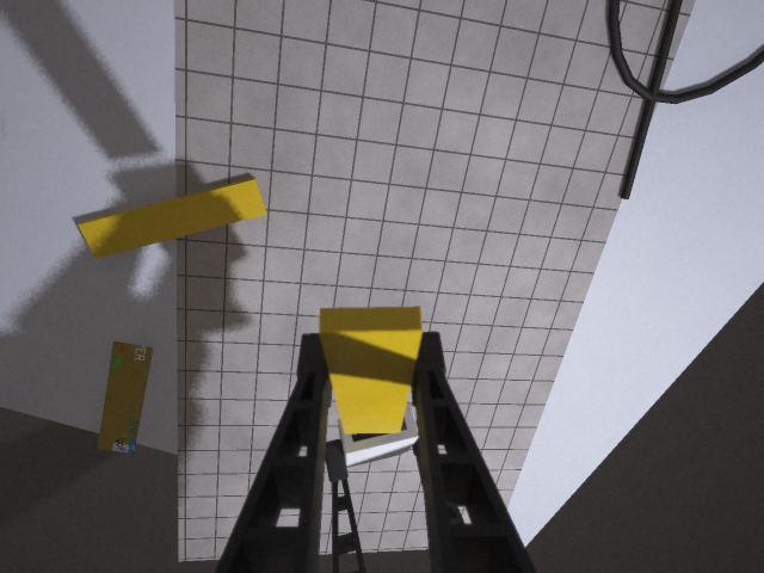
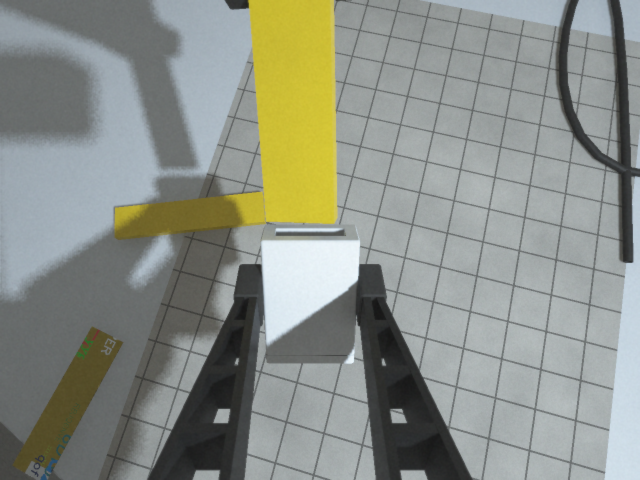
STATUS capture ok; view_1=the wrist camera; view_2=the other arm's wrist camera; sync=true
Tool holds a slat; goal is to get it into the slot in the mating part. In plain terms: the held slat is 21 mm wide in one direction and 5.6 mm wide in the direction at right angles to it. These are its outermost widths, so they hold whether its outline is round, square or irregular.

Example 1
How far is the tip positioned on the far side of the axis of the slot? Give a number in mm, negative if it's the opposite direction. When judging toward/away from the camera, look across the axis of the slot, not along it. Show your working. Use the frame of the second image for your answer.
Tip at (301, 220), slot at (310, 232)
Gap along the axis ≈ 3.7 mm
Pushed straight in, it lands at (301, 231)
Its miss has a component of 0.8 px to the far side
Scale that way ≈ 1.22 px/mm
Offset = 0.8 / 1.22 = 0.7 mm
So: 0.7
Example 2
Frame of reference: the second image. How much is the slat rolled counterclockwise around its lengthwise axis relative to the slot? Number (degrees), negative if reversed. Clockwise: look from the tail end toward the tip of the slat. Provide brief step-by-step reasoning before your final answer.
Across its tip, its midline runs from (268, 219) to (335, 221)
Matched to the slot, that would run from (267, 221) to (336, 218)
So it's rolled about 13° clockwise
So: -13
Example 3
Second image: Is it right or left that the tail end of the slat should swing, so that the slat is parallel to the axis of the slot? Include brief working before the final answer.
Tip at (301, 220)
50 mm back along its center line: (293, 39)
If it were straight, that would be at (300, 38)
The difference has a component of 7.2 px left
At about 3.84 px/mm, that's 7.2 / 3.84 = 1.9 mm
Its tail end leans asin(1.9 / 50) = 2° that way, so its tip points right
So: Right
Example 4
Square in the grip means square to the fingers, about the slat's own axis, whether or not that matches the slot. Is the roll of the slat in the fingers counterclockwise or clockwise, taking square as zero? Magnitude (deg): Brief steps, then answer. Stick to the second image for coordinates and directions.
Across its tip, its midline runs from (268, 219) to (335, 221)
Square in the fingers, that would run from (268, 219) to (335, 221)
So it's rolled about 0°
So: 0°
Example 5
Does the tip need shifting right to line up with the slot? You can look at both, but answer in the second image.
Yes
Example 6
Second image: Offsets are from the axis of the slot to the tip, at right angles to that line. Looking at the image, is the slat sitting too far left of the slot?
Yes
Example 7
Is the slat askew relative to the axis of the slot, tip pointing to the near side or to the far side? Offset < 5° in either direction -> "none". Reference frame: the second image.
none
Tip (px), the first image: (372, 425)
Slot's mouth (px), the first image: (378, 427)
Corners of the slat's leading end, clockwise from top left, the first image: (344, 418), (399, 418), (400, 433), (344, 433)
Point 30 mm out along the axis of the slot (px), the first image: (383, 411)
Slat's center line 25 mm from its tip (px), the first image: (371, 409)
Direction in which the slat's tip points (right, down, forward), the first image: [0.01, 0.46, 0.89]
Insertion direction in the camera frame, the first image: [-0.04, 0.43, 0.90]
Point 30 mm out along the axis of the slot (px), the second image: (310, 132)
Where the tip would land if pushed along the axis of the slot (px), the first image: (371, 427)
